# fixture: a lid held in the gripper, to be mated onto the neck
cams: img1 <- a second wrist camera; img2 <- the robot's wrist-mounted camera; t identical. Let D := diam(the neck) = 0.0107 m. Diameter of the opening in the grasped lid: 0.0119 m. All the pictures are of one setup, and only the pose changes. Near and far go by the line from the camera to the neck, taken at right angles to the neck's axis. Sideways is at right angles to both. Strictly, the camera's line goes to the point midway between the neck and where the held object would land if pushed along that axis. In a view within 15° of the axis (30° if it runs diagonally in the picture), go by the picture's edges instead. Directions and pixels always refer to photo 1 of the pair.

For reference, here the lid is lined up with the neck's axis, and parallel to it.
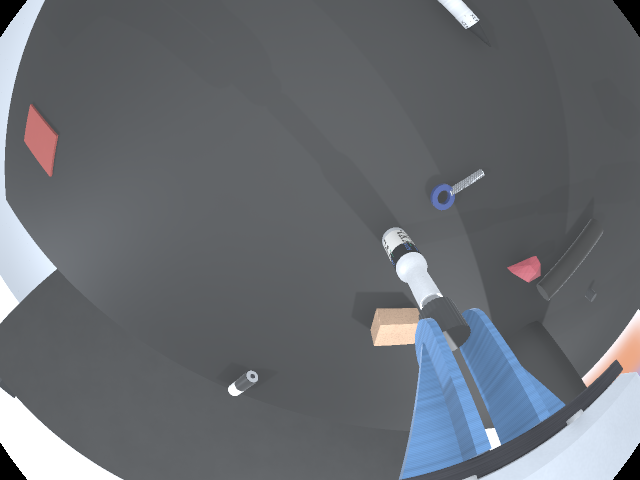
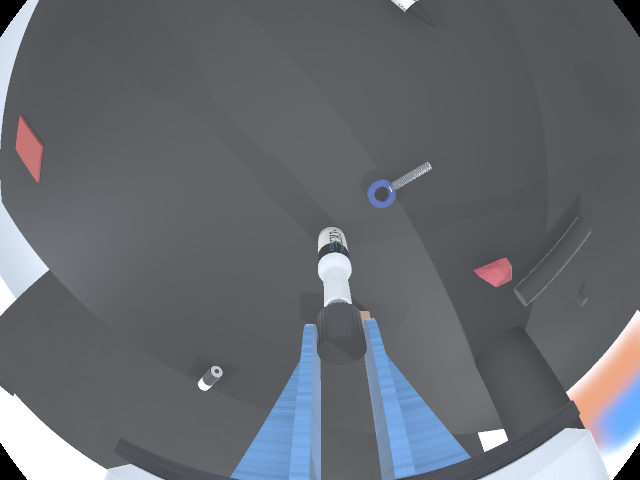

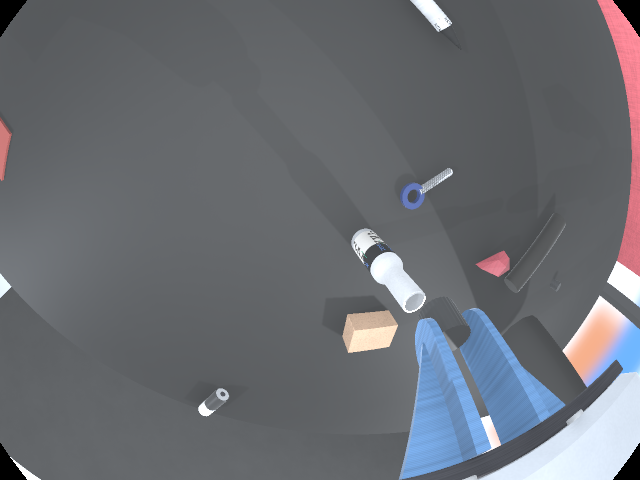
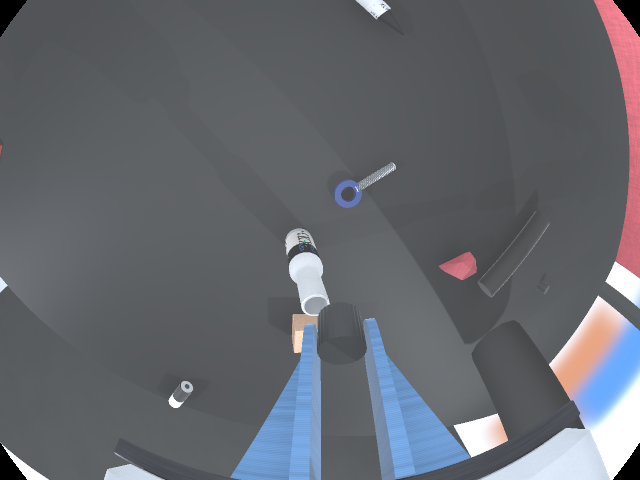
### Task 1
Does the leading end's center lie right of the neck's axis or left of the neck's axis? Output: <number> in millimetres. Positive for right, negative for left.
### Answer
+4.4

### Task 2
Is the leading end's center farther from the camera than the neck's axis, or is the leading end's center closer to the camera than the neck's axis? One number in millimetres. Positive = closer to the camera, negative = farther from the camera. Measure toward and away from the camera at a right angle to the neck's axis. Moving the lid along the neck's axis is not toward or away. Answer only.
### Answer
-6.2

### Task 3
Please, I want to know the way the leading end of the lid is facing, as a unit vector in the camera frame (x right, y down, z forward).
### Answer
[0.00, -0.44, 0.90]

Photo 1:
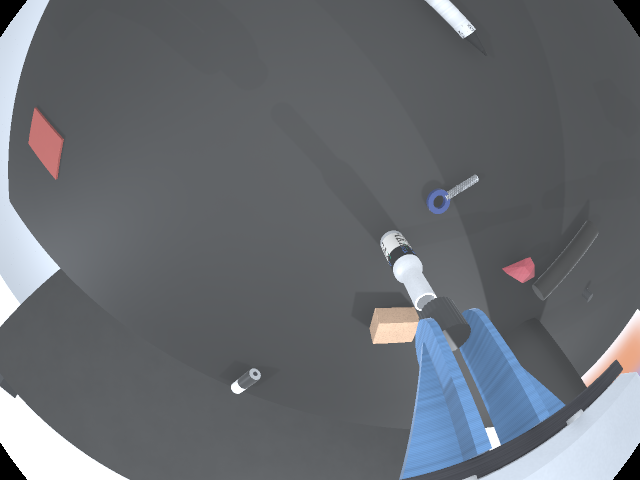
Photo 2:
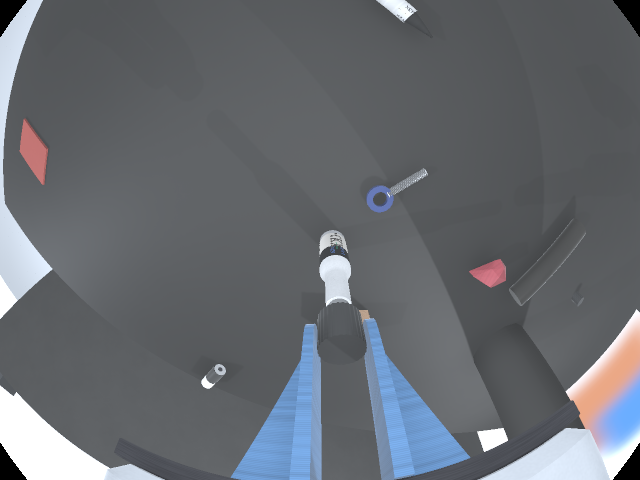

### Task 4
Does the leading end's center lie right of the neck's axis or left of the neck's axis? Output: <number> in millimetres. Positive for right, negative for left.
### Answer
+2.0

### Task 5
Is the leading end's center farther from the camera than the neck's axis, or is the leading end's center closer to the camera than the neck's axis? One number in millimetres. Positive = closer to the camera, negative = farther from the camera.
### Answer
+4.0

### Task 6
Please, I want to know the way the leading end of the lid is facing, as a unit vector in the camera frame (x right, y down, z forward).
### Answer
[0.01, -0.40, 0.91]

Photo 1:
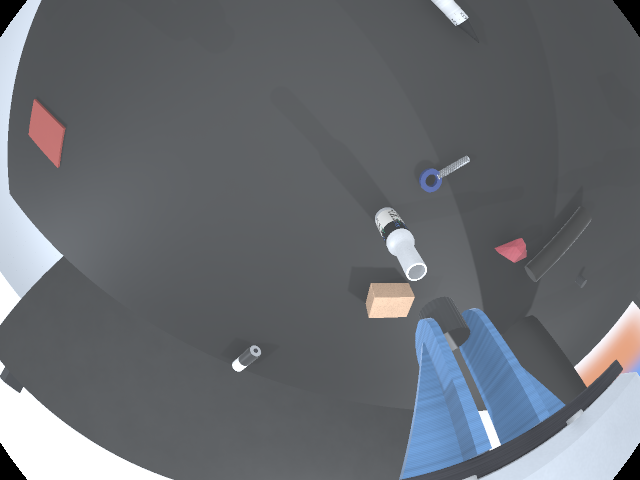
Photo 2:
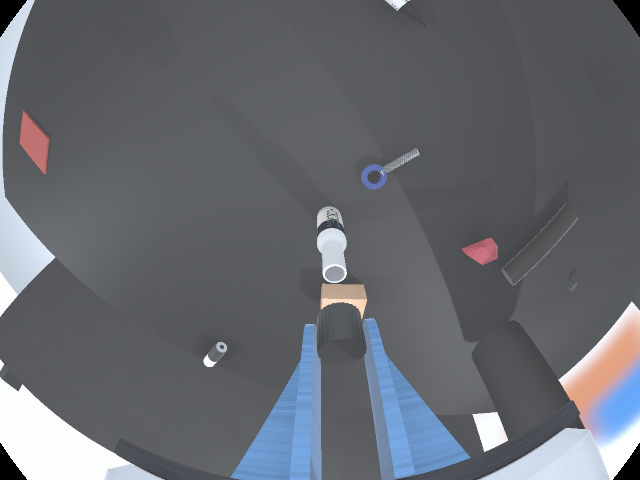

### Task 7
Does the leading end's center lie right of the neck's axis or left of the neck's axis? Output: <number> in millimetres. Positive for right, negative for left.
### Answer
+0.1

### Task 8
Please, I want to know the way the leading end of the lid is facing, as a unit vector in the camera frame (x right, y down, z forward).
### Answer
[-0.01, -0.50, 0.86]
